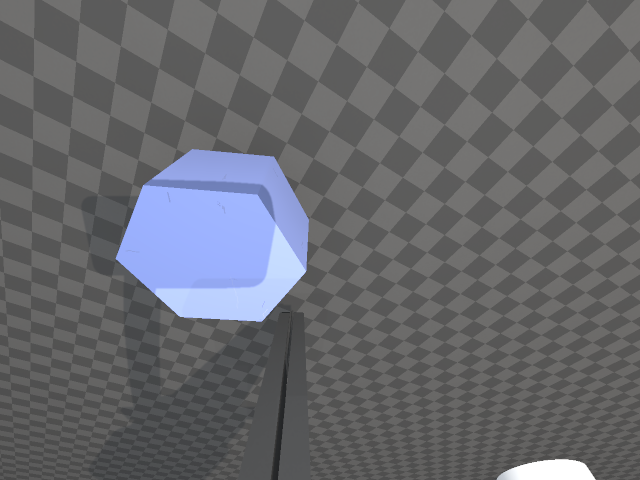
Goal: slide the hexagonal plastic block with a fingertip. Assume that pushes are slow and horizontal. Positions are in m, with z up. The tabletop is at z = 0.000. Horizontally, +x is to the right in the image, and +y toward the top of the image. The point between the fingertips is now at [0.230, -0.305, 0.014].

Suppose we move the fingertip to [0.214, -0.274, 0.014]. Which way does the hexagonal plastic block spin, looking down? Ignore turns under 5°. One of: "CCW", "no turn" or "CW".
no turn

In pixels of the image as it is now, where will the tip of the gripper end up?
[251, 269]

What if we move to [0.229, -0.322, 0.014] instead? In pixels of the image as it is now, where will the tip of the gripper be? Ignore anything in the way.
[293, 341]

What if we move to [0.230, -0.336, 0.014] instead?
[295, 358]

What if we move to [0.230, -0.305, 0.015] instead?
[292, 321]
